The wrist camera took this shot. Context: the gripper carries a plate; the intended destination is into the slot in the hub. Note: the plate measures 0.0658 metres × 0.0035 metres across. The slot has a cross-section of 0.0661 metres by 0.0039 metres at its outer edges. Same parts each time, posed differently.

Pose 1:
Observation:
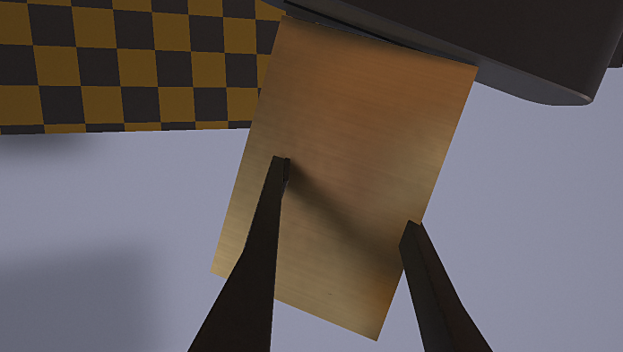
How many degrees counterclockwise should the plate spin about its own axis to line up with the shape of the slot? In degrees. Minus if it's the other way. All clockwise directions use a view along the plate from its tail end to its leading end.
-23
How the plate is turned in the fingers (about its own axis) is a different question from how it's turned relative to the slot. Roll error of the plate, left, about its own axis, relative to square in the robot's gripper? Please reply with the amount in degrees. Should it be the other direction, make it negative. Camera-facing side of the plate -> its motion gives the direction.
+23
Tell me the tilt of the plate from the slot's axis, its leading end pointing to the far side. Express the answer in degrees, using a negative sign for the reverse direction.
-1
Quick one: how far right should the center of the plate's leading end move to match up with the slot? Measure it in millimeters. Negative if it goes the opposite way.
+2
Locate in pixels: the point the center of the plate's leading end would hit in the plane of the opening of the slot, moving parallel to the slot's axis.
(377, 37)

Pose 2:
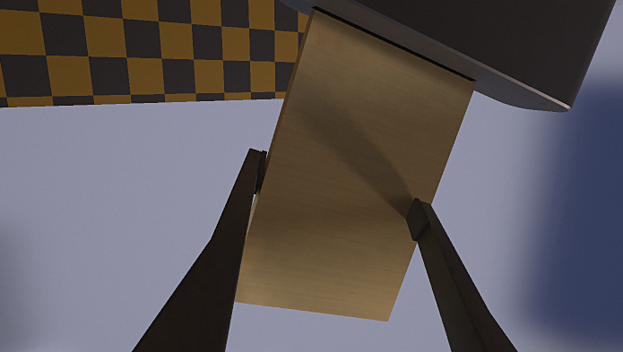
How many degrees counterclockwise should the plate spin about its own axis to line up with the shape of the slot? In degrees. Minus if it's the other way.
0
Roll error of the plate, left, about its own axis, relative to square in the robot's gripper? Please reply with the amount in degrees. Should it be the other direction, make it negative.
-15
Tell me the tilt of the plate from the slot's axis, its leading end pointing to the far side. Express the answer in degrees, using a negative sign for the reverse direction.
0
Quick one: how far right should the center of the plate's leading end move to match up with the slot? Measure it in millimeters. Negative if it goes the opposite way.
0
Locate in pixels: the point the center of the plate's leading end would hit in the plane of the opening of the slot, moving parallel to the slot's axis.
(401, 47)

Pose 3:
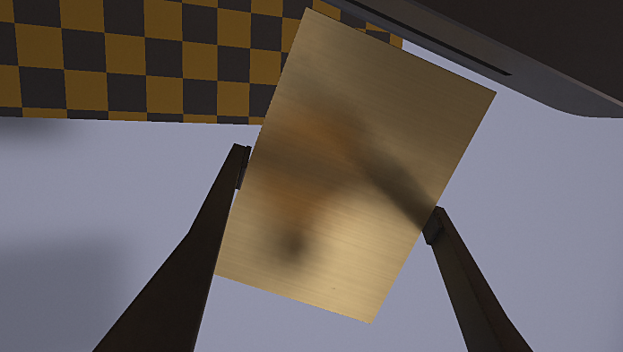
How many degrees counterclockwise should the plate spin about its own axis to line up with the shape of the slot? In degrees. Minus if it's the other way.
-2
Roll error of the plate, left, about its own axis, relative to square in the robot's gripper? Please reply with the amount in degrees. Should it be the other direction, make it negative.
+1
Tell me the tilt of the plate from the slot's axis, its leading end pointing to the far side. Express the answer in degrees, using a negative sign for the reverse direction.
-10
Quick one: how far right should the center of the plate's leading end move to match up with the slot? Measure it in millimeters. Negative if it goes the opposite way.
0
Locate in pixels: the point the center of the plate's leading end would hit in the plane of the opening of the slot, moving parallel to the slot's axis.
(409, 38)

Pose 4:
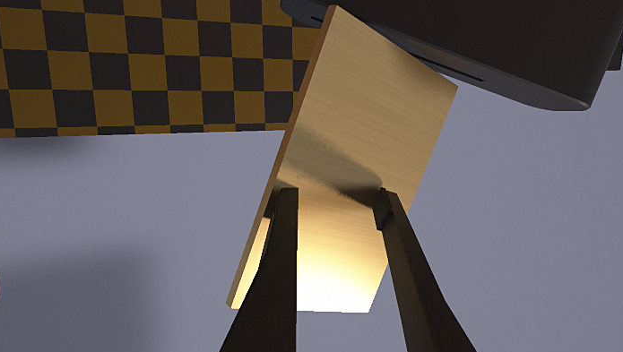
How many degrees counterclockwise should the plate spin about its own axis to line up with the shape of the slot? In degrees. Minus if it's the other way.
+31
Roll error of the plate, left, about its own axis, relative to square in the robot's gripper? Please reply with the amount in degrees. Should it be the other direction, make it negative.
-31
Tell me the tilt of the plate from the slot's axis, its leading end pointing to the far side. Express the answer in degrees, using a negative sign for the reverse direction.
+2
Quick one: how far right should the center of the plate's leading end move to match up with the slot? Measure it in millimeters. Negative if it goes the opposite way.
-1
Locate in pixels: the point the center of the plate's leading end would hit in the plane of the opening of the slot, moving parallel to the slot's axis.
(404, 44)

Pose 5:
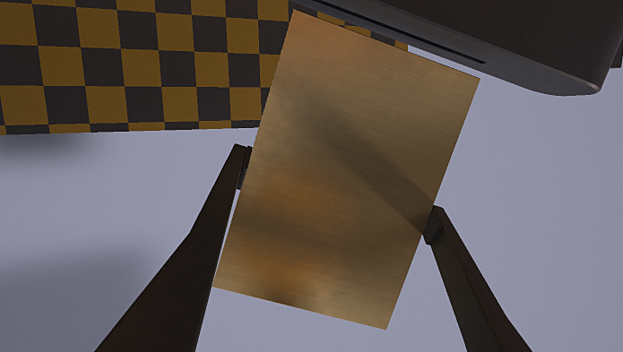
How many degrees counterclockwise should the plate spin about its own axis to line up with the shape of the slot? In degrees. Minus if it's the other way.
0
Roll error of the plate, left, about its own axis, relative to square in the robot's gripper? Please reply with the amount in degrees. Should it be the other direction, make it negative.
0
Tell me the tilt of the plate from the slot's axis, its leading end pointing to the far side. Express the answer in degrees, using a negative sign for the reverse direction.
0
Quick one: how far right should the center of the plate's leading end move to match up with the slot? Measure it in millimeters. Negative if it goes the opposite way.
0
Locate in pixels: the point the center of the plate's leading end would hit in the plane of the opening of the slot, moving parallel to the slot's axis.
(394, 29)

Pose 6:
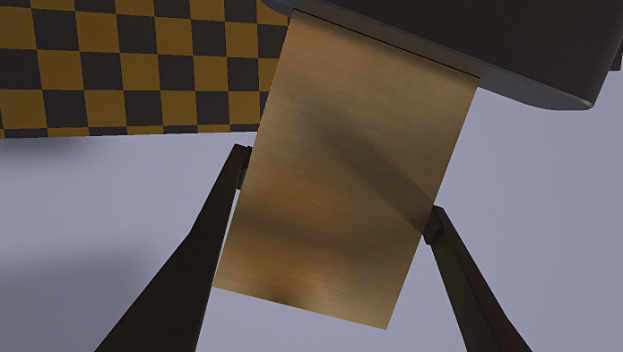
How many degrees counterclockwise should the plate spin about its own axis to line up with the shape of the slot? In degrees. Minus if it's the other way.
0
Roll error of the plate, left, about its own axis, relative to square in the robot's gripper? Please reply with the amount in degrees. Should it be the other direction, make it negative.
0
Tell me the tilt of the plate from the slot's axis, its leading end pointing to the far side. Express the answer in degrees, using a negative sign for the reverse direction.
0
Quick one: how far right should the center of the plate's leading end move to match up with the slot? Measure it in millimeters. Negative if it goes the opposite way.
0
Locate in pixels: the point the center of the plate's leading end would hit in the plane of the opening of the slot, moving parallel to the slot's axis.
(389, 45)

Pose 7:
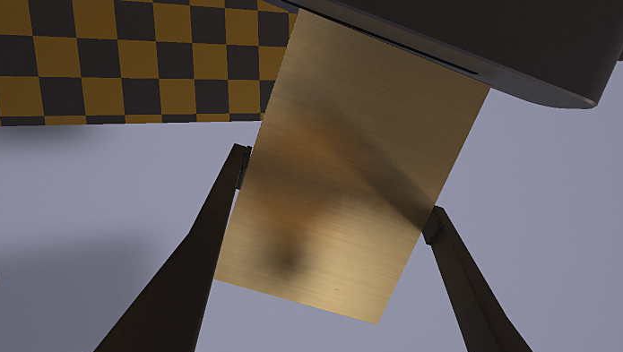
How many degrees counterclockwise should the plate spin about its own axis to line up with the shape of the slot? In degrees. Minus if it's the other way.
0
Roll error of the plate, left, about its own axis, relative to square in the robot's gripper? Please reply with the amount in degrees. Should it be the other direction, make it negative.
0
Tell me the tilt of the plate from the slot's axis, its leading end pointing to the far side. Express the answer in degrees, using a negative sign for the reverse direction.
-6
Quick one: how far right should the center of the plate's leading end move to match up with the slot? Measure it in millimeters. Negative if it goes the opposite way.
-5
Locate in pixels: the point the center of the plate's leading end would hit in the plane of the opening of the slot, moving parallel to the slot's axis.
(399, 44)

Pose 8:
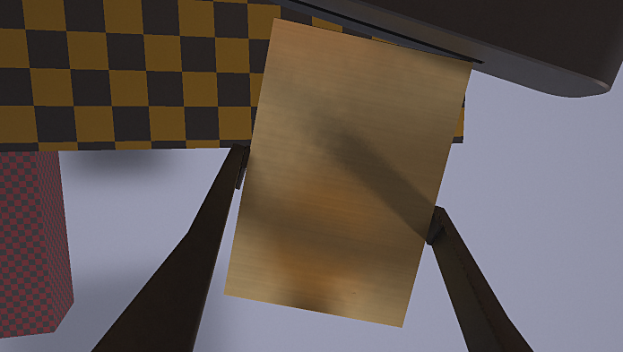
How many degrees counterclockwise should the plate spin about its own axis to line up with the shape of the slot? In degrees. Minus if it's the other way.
+3
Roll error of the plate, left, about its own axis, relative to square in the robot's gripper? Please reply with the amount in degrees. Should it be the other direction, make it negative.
+6
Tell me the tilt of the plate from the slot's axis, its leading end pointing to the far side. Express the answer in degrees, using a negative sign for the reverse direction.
-1
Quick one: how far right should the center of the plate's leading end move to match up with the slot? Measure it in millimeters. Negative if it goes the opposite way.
+2
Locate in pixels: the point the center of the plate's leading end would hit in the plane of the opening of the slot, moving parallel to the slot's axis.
(378, 29)
